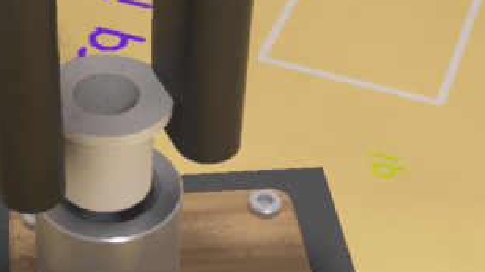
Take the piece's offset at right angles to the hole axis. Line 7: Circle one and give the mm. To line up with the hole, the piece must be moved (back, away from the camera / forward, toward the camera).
Back, away from the camera, 1 mm
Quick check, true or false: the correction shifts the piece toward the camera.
False
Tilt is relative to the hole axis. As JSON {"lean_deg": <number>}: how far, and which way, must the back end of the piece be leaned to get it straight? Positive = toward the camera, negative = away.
{"lean_deg": 2}
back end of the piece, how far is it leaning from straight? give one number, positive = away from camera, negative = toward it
+2°
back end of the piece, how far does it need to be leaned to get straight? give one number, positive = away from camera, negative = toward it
-2°
